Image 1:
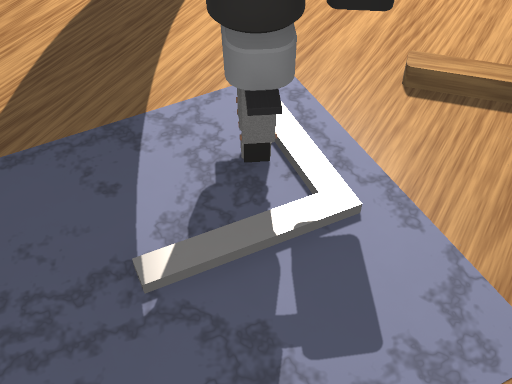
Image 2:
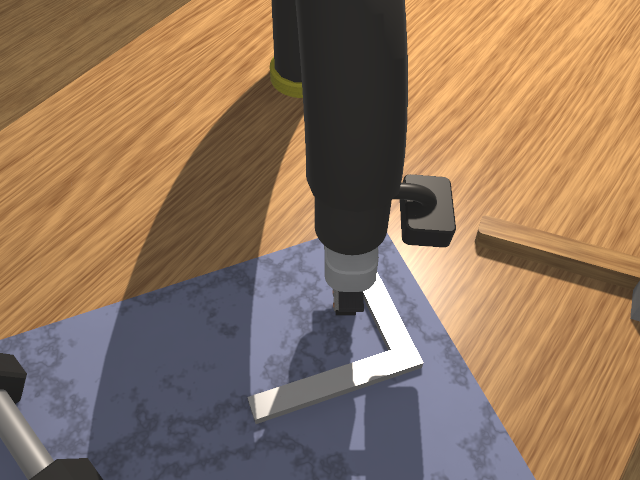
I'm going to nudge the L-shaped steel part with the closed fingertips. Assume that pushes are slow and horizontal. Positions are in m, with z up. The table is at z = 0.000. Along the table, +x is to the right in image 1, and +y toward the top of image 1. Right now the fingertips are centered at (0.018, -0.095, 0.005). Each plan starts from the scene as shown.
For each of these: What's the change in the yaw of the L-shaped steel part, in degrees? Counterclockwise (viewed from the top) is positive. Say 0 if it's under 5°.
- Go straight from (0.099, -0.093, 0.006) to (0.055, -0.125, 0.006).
0
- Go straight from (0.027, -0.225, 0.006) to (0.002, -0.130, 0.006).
-32
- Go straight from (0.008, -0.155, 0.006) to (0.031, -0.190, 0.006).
16
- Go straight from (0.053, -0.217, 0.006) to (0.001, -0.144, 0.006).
-28
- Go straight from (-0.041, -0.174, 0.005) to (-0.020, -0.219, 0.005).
22
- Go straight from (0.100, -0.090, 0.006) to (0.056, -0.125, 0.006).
0
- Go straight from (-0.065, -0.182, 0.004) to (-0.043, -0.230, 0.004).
18
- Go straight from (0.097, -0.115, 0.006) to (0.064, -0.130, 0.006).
0
